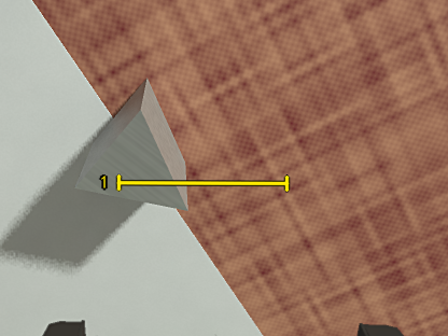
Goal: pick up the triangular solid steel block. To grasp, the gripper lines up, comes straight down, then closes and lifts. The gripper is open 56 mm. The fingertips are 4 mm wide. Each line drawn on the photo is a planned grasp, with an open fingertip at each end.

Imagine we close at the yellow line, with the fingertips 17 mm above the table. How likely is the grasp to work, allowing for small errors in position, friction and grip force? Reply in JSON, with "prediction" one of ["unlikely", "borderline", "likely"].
{"prediction": "unlikely"}
